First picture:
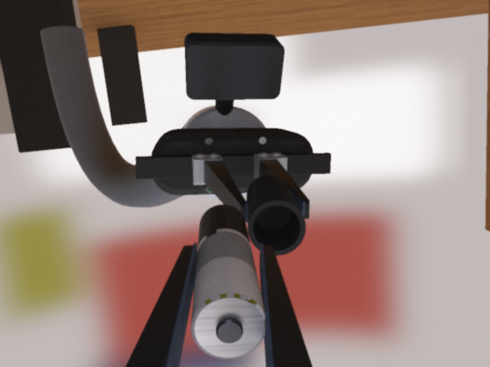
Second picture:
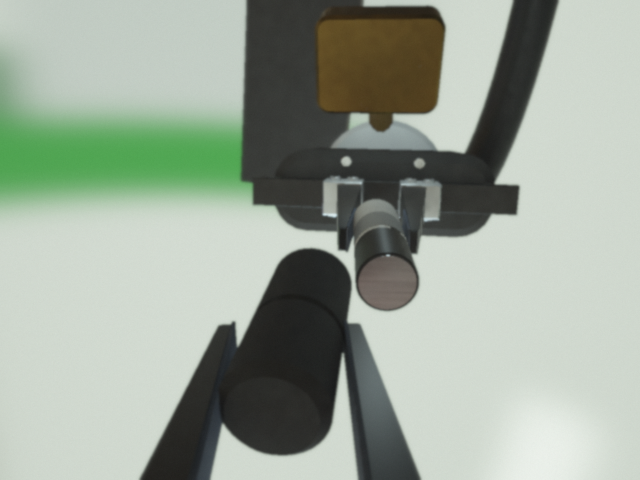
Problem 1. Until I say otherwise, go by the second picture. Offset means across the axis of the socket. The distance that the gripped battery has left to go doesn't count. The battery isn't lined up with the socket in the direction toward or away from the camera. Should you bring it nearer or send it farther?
Farther
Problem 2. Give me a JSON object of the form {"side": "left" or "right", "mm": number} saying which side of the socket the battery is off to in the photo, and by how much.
{"side": "right", "mm": 16.6}
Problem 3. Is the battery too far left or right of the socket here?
right
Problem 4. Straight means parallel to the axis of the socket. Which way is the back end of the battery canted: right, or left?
It's canted left.
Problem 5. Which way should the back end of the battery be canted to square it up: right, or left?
It should be canted right.
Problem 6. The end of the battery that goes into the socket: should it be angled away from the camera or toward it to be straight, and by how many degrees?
Away from the camera, 5°
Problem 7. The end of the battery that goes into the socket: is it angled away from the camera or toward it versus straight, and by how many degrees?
Toward the camera, 5°
